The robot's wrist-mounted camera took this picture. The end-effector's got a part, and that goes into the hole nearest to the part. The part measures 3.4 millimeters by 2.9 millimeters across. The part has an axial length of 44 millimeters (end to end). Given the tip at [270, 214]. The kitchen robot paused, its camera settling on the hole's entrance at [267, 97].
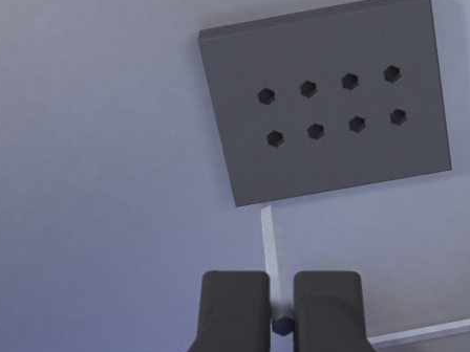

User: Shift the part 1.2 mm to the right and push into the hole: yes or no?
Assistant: No. That move goes the wrong way. Tilt the part's rear end 3° to the left and 4° further from the camera, pivoting on its tip. Turn it 11° anticlockwise, as seen from its rear end. Shift the part 1.2 mm to the left. Then push it straight in.
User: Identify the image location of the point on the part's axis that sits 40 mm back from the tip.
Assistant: [281, 315]
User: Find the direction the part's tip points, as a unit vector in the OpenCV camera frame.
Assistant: [-0.07, -0.45, 0.89]
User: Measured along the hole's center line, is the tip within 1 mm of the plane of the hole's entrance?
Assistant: no
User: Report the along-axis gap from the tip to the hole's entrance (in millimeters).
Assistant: 61.4 mm
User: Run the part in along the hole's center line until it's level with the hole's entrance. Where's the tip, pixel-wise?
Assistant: [272, 96]
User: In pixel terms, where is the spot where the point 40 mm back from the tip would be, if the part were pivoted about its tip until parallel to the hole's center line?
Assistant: [267, 332]
